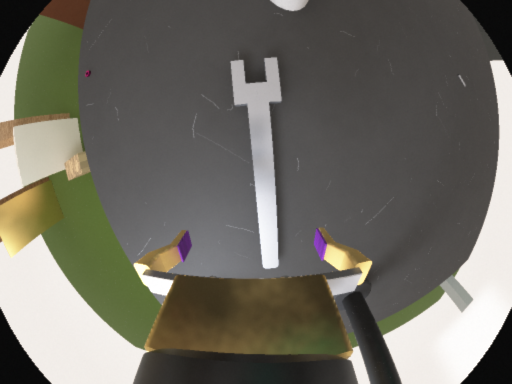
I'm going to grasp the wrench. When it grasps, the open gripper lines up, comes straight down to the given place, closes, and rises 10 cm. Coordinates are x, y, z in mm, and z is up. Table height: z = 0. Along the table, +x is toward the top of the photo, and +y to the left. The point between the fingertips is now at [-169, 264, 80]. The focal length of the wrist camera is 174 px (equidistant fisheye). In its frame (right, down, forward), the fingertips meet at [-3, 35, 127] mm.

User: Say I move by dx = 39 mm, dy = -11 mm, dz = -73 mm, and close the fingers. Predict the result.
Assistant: It's held firmly, and lifts cleanly.

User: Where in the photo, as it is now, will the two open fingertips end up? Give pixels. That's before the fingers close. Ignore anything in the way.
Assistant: [218, 168] and [308, 166]

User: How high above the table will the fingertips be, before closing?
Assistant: 7 mm

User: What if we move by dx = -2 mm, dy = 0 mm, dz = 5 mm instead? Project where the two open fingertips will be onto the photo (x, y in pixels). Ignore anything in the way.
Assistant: [189, 243] and [316, 241]

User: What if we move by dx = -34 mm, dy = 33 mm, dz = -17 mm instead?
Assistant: [172, 253] and [269, 256]

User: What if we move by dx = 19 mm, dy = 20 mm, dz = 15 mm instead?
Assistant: [154, 225] and [297, 225]

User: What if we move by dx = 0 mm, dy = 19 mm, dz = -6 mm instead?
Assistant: [172, 232] and [289, 232]
